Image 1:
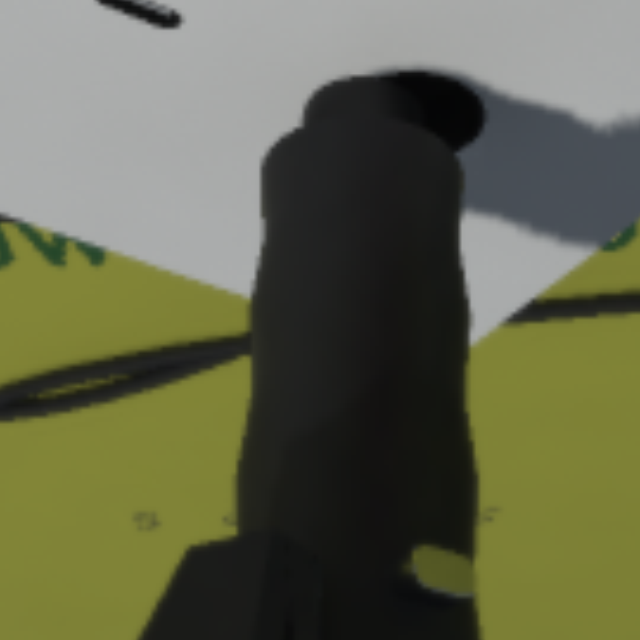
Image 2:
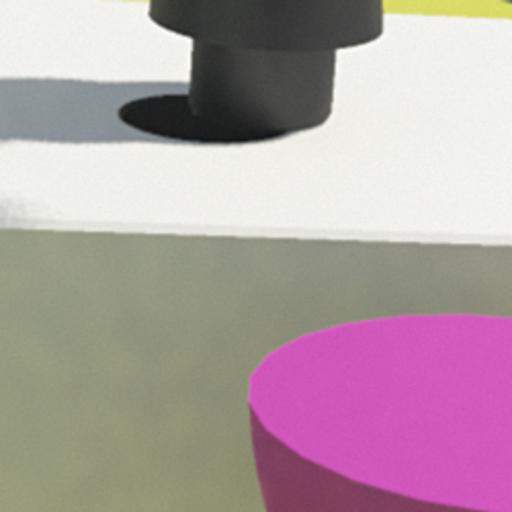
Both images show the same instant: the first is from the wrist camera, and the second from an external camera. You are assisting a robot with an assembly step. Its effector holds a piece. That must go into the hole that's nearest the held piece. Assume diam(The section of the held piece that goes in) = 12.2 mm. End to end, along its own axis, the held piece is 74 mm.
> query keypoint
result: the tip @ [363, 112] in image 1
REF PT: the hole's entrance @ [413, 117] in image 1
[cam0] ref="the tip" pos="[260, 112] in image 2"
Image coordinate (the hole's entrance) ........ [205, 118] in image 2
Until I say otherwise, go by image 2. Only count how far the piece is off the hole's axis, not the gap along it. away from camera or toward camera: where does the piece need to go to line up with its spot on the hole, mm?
toward camera, 2.4 mm
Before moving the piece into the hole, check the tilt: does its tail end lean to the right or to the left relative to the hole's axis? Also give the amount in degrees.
0°
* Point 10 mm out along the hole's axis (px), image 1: [414, 202]
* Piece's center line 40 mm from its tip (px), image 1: [356, 524]
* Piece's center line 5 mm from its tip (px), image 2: [263, 53]
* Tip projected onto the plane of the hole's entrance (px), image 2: [259, 114]
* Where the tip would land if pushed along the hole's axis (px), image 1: [363, 111]
